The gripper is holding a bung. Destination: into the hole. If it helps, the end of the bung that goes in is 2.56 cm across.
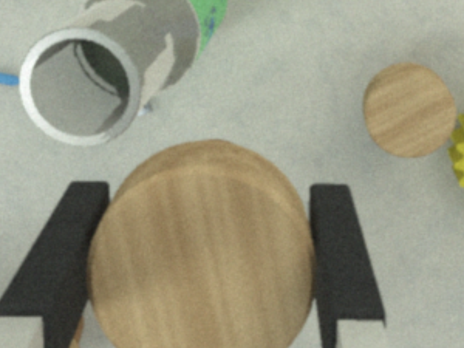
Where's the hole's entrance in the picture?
(79, 88)
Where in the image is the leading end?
(214, 184)
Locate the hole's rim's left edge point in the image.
(29, 87)
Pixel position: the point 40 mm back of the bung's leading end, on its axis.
(203, 269)
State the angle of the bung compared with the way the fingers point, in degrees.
5°
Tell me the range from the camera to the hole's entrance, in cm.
19.5 cm
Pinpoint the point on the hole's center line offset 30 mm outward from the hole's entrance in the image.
(36, 127)
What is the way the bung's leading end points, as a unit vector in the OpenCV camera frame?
[-0.02, -0.12, 0.99]
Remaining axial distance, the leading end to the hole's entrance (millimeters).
32 mm
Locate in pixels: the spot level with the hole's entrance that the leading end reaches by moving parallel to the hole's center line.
(230, 133)
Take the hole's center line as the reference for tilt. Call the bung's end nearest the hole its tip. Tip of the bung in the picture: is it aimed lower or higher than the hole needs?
lower
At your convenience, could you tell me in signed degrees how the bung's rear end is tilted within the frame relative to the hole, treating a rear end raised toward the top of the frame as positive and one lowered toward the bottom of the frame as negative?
+4°
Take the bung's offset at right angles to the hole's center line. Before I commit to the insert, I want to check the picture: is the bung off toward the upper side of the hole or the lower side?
It's off toward the lower side in the picture.
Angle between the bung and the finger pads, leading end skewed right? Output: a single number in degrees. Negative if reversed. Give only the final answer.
-1
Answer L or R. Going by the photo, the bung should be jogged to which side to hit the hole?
L
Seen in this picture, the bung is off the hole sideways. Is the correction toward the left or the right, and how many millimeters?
Toward the left, 39 mm
